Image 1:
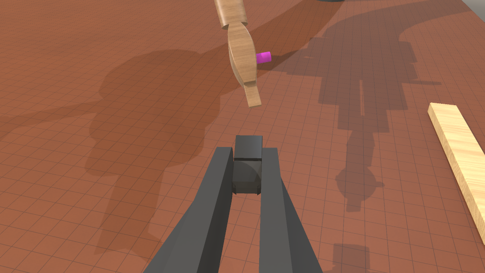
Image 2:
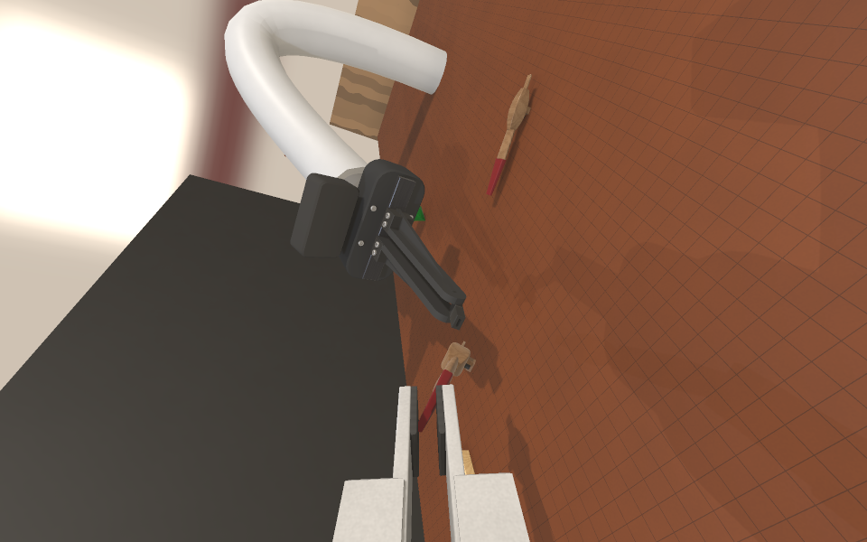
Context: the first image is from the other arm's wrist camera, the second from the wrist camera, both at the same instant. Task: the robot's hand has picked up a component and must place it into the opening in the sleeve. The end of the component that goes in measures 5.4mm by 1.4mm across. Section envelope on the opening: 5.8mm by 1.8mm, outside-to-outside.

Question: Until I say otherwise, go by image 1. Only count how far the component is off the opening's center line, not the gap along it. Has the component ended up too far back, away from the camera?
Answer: Yes
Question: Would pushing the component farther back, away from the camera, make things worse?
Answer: Yes
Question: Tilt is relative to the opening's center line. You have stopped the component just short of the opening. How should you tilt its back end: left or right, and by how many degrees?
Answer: Right, 15°
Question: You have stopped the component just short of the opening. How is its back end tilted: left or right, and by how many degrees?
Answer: Left, 15°
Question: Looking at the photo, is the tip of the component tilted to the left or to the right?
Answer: To the right.
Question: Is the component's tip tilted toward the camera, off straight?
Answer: No.
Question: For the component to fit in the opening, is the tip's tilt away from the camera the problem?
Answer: Yes
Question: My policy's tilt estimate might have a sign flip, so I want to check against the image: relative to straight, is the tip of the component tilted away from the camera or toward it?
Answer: The tip is tilted away from the camera.
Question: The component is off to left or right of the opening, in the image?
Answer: Right
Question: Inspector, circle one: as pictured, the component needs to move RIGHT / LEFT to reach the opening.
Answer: Left
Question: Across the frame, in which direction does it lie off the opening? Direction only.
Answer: right
